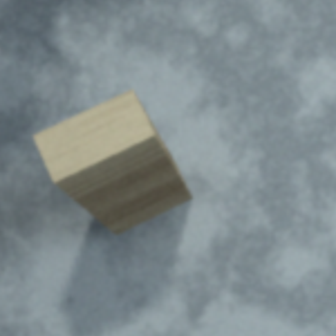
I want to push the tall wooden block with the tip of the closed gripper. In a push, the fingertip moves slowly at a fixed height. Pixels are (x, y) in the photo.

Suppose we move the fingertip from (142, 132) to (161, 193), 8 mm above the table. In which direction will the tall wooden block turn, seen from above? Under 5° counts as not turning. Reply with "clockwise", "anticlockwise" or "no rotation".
clockwise
